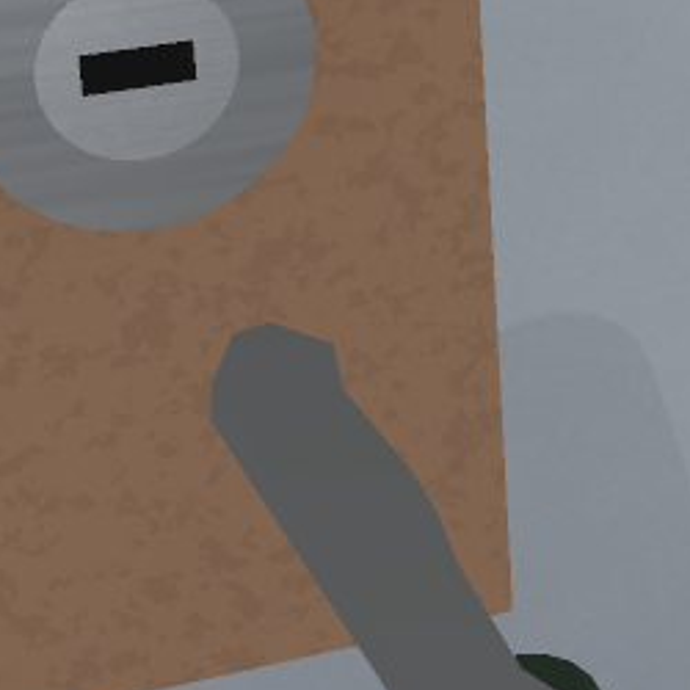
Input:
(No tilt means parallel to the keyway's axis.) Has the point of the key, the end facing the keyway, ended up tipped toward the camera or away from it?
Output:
Toward the camera
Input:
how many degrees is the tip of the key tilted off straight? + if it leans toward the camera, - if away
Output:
+13°
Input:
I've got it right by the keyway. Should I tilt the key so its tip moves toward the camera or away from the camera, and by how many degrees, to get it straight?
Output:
Tip away from the camera, 13°
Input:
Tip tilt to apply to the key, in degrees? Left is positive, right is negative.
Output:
-14°
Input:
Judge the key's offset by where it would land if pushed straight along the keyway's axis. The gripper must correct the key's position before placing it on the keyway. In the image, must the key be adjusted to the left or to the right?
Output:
To the left
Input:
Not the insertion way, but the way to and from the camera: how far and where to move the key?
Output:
1.5 mm closer to the camera
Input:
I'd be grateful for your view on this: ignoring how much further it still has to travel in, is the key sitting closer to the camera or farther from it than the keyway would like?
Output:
farther
